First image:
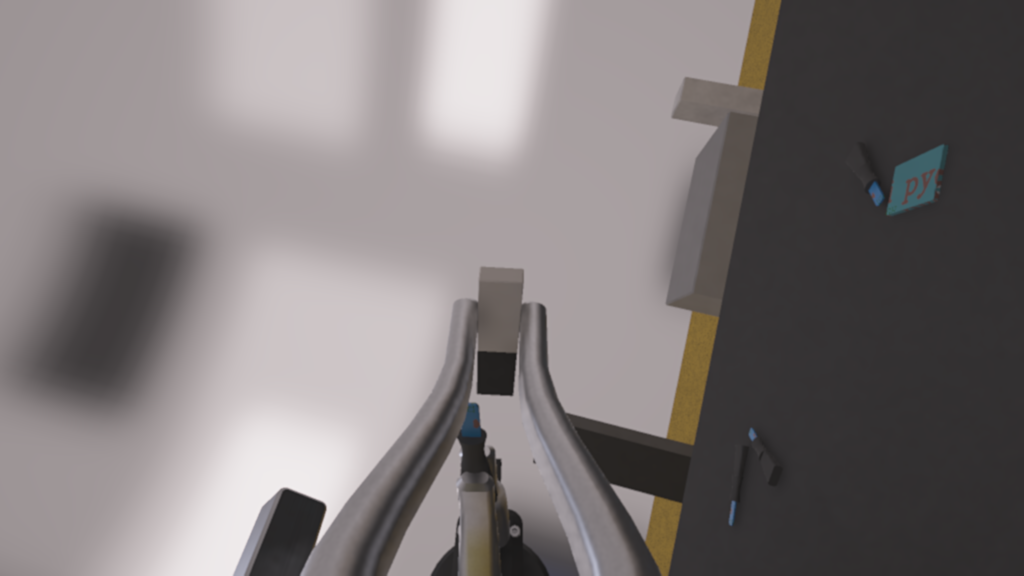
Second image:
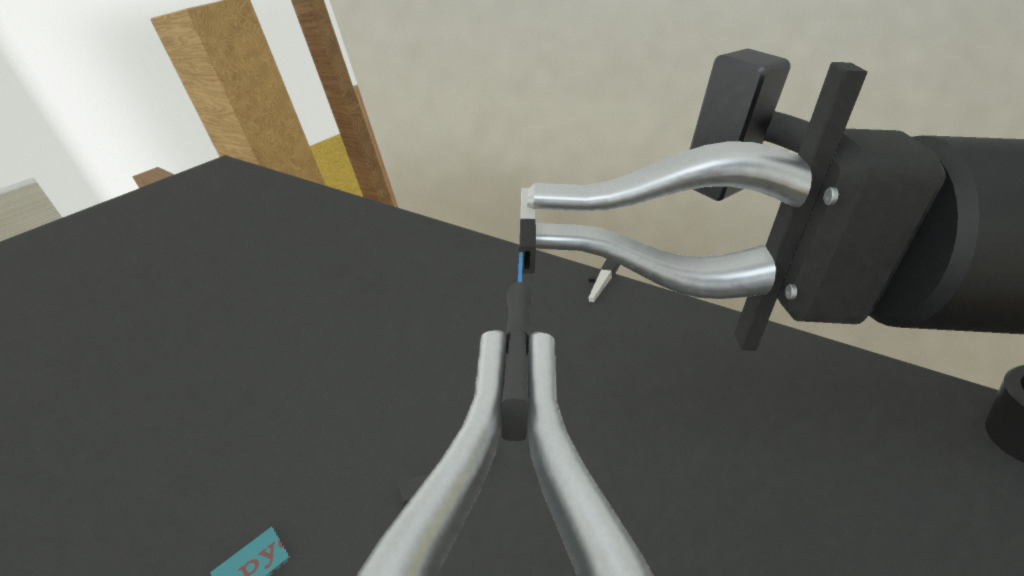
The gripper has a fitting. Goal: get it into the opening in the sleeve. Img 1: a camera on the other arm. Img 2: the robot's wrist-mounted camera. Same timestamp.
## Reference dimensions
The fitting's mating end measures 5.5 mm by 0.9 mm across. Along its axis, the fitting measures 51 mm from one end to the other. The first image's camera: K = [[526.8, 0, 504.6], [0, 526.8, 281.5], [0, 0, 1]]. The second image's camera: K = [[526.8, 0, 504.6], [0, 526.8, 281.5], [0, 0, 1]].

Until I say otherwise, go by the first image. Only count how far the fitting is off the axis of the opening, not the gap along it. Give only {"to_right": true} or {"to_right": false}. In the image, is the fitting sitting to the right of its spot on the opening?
{"to_right": false}
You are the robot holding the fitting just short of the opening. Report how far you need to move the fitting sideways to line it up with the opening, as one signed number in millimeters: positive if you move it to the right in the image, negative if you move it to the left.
+6.8 mm
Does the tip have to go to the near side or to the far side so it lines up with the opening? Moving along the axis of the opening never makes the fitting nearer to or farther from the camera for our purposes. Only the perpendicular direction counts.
Near side
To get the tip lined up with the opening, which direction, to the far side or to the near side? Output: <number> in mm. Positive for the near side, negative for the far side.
2.1
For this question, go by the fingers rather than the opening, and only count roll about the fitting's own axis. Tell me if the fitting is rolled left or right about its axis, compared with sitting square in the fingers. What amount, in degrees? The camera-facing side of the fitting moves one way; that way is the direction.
0°
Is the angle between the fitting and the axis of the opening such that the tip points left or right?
Left
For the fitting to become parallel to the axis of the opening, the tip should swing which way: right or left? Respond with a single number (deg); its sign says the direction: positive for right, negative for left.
3
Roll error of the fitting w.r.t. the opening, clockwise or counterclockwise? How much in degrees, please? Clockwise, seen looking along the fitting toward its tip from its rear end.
0°
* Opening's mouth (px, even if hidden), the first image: [495, 387]
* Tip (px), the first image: [468, 403]
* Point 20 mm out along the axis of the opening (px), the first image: [492, 432]
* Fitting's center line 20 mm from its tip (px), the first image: [472, 444]
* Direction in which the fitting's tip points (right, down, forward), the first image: [-0.01, -0.75, -0.66]
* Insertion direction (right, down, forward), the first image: [0.05, -0.75, -0.66]
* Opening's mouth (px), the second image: [527, 260]
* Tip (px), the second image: [520, 258]
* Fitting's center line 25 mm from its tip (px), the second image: [518, 324]
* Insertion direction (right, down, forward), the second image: [0.04, -0.58, 0.81]
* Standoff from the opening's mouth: 9.9 mm
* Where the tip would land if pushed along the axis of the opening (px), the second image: [521, 239]
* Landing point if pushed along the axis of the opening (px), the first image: [468, 380]
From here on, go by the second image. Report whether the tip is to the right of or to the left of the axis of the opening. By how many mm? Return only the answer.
1.7 mm left
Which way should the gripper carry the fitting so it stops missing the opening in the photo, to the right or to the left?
It should carry it to the right.
